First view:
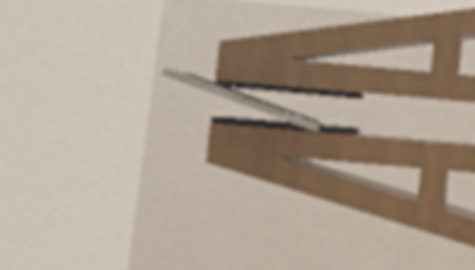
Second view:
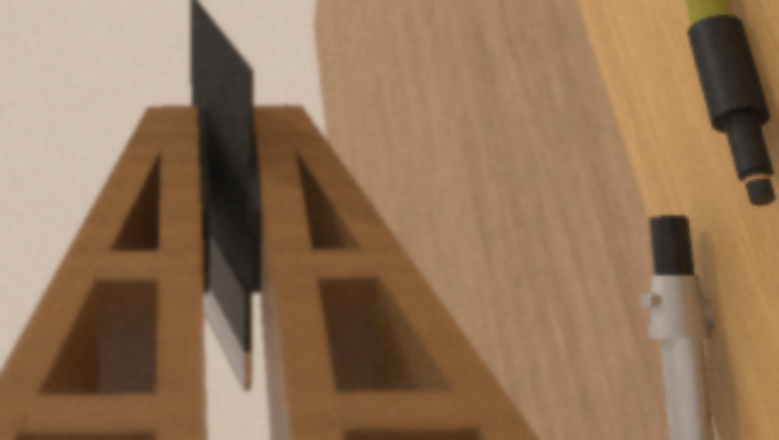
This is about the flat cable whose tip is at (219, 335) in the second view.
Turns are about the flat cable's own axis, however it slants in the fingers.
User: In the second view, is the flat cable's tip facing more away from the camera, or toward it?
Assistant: Away

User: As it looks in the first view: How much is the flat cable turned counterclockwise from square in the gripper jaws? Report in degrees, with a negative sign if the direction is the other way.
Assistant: -16

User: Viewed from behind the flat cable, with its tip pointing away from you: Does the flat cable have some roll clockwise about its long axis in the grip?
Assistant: No

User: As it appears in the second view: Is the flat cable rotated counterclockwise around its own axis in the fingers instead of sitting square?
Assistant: Yes

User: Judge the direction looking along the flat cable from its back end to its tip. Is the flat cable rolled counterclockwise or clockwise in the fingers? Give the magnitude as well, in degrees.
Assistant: Counterclockwise, 16 degrees
